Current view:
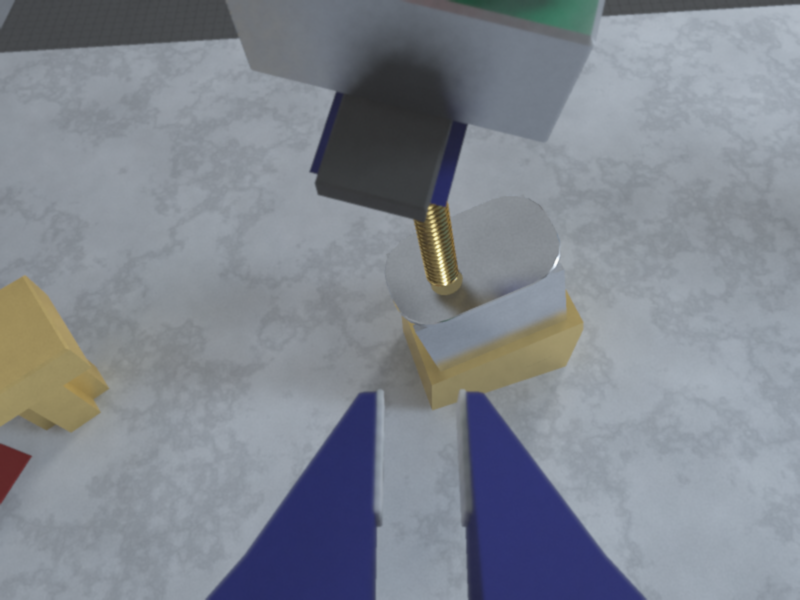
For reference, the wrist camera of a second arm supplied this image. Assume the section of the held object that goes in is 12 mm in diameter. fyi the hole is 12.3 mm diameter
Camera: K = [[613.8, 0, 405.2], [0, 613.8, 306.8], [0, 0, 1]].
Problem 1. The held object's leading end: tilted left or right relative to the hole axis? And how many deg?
Left, 8°

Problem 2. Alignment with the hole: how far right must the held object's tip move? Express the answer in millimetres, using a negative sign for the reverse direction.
0.4

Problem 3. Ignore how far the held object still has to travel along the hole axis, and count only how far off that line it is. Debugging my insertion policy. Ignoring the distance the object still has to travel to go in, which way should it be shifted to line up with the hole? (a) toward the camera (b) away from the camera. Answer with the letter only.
b

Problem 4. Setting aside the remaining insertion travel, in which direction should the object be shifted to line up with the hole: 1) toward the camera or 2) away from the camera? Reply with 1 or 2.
2

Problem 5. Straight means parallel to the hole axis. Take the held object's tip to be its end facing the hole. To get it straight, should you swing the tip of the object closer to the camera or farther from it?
farther

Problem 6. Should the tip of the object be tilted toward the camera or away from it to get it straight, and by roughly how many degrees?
Away from the camera, 10°
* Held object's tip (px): (442, 274)
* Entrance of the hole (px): (445, 279)
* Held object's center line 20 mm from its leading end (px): (435, 235)
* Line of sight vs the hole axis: 29°
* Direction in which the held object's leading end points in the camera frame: [0.17, 0.59, 0.79]
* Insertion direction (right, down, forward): [0.25, 0.40, 0.88]
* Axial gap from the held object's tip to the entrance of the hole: 6.3 mm
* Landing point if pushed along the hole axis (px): (445, 282)
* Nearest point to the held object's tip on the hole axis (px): (442, 271)
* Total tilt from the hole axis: 13°
